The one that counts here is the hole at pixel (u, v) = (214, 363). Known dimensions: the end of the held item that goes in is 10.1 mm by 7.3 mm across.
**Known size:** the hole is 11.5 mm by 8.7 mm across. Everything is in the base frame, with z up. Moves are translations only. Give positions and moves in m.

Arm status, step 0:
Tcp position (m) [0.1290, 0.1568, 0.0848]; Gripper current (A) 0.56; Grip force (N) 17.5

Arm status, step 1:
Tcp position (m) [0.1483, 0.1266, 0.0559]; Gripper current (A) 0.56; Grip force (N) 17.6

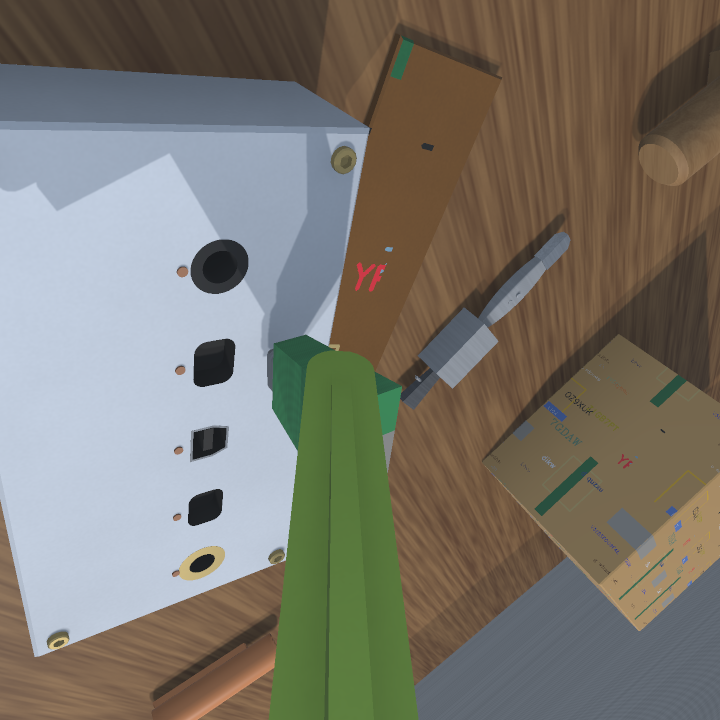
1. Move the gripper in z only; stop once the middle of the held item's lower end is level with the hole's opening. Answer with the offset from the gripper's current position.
[0.0000, 0.0000, -0.0030]
